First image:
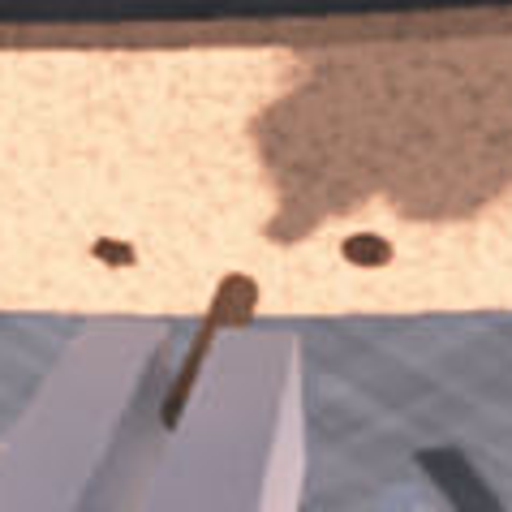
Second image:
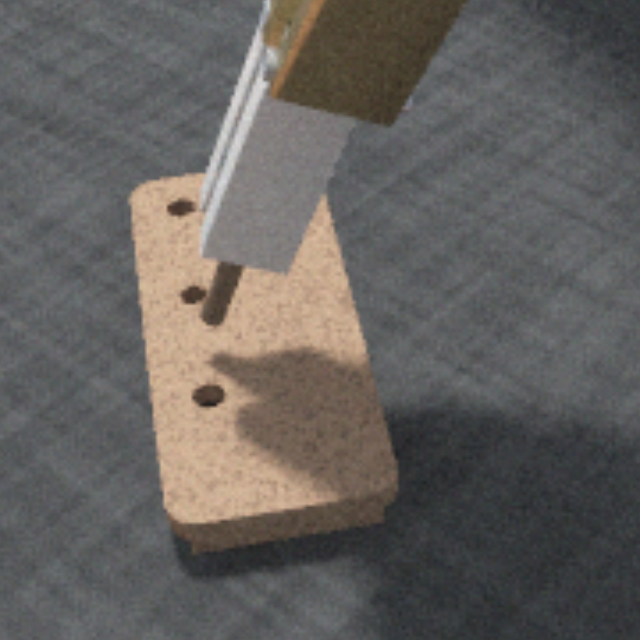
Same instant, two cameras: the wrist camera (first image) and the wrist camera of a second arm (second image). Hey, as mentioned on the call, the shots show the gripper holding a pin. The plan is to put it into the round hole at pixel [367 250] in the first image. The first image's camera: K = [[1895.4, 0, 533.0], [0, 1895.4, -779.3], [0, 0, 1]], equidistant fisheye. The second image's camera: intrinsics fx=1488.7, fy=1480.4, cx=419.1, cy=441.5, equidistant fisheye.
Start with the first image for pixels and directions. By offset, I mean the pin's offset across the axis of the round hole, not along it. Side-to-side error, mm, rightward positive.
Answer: -13.4 mm

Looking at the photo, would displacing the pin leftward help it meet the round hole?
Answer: No

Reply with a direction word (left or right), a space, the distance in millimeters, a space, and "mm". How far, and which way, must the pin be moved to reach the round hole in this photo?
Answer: right 13.4 mm

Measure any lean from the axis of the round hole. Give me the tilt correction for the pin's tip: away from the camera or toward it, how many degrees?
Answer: Toward the camera, 21°
